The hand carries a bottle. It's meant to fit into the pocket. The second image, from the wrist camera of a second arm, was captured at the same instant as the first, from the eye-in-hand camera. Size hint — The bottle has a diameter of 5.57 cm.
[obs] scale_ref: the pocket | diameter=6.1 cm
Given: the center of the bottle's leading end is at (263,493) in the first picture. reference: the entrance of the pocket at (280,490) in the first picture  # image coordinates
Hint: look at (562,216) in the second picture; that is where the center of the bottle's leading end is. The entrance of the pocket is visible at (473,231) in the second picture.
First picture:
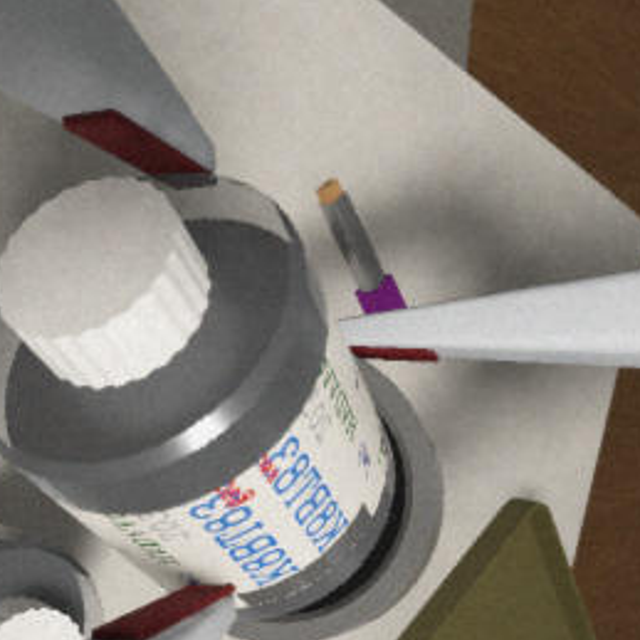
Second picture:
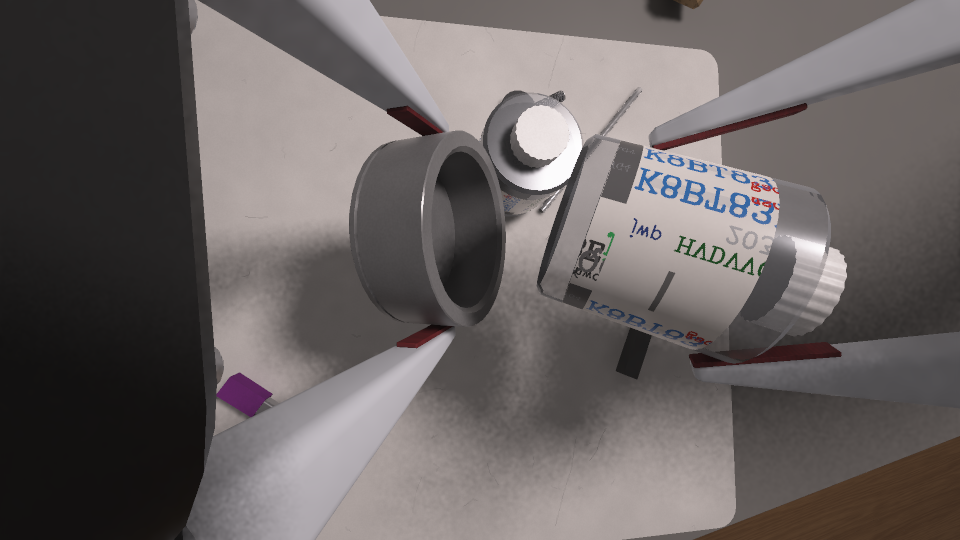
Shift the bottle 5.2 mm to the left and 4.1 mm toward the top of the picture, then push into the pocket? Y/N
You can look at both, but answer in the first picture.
No. Swing the bottle's back end 5° to the right and 21° toward the bottom of the picture, pivoting on its leading end. Then make that move, and guide it straight in.
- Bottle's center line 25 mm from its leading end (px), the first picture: (218,434)
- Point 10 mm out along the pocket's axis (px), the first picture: (270,486)
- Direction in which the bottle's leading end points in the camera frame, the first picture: [0.31, 0.44, 0.84]
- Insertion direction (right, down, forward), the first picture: [0.24, 0.10, 0.97]
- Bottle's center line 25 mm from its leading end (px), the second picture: (636,239)
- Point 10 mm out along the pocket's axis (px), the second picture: (497,229)
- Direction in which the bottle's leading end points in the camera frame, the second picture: [-0.92, -0.33, 0.23]
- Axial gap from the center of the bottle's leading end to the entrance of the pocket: 36.1 mm
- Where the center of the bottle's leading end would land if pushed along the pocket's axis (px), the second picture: (467,221)
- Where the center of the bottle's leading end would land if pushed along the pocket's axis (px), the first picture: (301,506)
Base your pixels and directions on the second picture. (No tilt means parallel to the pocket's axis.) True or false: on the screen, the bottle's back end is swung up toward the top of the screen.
False
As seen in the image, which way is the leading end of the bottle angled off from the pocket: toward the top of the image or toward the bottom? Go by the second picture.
top
